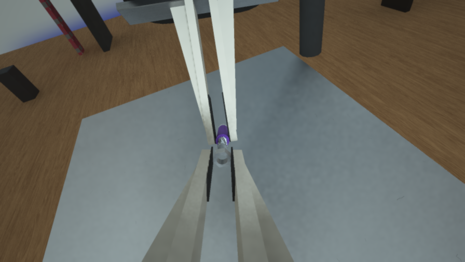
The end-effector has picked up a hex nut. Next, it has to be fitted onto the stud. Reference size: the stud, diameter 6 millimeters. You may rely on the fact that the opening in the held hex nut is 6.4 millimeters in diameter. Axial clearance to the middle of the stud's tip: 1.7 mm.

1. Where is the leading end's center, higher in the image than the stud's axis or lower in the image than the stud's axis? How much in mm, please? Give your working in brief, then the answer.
Leading end at (222, 155), stud at (222, 147)
Gap along the axis ≈ 1.7 mm
Pushed straight on, it lands at (222, 154)
Its miss has a component of 6.5 px down in the image
Scale that way ≈ 1.62 px/mm
Offset = 6.5 / 1.62 = 4.0 mm
Answer: Lower, 4.0 mm

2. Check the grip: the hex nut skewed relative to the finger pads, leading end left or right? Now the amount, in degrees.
Can't tell exactly from this view: somewhere between 16 degrees left and 12 degrees right. A closer look or another angle would help.
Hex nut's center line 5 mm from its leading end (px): (222, 159)
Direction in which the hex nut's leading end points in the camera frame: [-0.02, -0.44, 0.90]
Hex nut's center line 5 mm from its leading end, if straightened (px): (222, 157)
